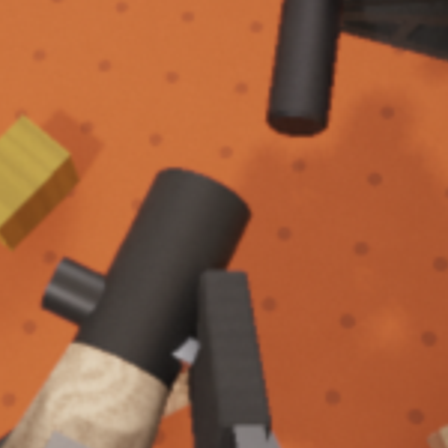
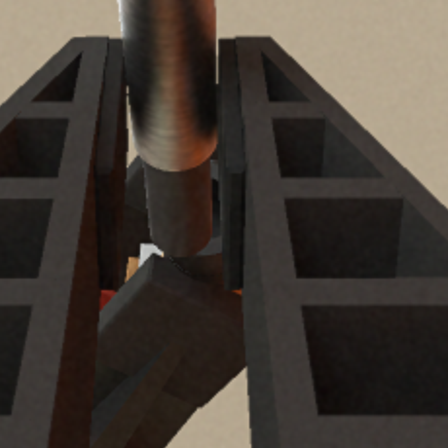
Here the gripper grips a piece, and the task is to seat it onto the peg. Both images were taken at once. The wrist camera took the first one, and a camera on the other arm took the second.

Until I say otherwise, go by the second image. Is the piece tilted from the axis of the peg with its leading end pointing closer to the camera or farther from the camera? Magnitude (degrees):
16 degrees closer
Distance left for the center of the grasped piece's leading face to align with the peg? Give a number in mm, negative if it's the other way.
+3.9
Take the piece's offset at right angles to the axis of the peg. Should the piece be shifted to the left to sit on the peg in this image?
Yes
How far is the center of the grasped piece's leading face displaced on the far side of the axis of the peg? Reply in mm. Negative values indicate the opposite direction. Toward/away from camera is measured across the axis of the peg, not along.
+11.0
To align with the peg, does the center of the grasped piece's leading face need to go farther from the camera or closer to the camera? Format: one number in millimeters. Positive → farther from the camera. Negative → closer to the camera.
-11.0
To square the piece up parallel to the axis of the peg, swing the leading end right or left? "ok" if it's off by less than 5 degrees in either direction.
ok
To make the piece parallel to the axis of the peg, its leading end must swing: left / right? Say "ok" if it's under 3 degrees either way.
ok
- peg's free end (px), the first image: [296, 127]
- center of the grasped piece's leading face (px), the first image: [203, 194]
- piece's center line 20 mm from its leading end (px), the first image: [145, 316]
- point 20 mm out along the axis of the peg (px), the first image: [278, 260]
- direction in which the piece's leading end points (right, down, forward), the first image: [0.44, -0.87, 0.23]
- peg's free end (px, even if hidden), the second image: [181, 231]
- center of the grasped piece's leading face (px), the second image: [205, 208]
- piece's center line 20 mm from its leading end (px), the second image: [206, 241]
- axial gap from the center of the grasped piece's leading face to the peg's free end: 11.6 mm
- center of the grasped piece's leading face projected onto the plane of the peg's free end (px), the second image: [204, 165]
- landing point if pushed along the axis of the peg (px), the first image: [215, 120]
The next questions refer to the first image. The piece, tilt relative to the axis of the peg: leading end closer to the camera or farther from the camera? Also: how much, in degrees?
4 degrees farther
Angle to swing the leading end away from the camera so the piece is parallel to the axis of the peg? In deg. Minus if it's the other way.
-4
